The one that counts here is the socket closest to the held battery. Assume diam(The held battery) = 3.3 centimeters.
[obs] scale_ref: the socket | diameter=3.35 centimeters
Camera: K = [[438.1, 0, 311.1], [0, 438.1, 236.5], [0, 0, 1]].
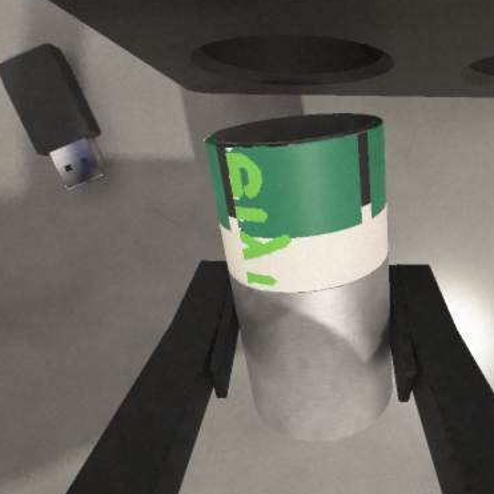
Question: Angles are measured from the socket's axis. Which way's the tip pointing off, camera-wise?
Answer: Toward the camera.

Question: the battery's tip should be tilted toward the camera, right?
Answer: no

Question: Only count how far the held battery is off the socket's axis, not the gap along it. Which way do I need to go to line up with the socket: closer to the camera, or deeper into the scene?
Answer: Deeper into the scene.

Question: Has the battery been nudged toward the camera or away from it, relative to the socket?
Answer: Toward it

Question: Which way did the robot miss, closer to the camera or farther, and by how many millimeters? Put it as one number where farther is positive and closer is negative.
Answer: -3 mm

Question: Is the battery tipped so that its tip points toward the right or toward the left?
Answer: Its tip points toward the left.

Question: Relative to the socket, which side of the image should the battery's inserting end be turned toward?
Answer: Right

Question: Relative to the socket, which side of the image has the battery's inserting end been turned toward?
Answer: Left
